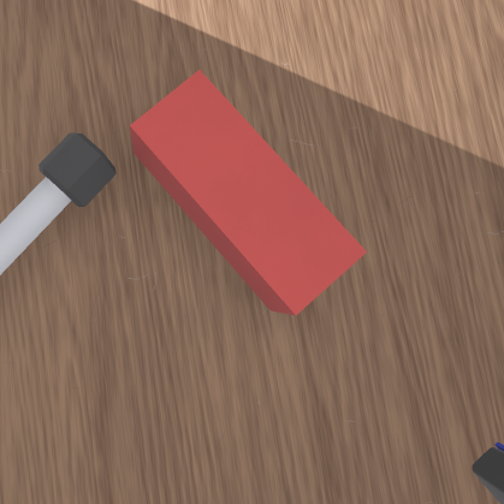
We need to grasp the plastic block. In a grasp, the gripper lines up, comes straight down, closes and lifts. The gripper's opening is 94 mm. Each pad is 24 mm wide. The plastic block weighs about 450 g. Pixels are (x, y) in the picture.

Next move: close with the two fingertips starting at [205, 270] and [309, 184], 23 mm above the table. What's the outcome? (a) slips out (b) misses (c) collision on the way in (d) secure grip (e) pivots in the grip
d
